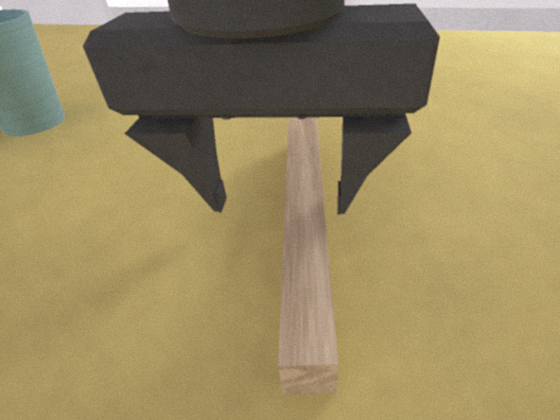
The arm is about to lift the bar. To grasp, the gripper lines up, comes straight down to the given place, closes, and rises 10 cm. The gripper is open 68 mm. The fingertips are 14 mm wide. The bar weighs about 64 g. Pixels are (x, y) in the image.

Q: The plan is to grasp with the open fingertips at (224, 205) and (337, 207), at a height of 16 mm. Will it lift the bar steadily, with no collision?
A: Yes
